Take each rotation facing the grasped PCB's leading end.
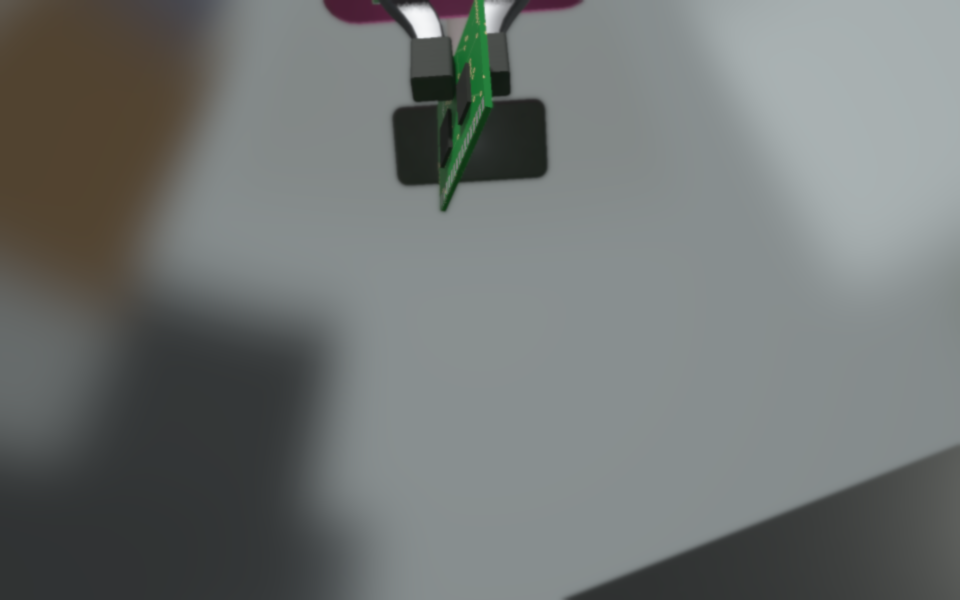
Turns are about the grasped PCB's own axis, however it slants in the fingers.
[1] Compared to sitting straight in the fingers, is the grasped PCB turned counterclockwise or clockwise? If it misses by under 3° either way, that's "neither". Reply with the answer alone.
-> clockwise
